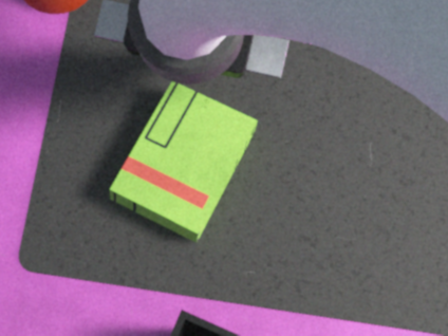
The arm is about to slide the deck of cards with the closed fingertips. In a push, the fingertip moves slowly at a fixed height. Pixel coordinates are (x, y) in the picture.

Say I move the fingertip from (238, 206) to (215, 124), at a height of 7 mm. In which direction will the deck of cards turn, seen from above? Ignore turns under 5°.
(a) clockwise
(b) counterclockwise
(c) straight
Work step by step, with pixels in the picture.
In the picture, it goes mostly up.
The center of mass is at (184, 159).
The push's line passes right of the center of mass.
Pushing up, right of the center of mass, turns it counterclockwise.
Answer: b
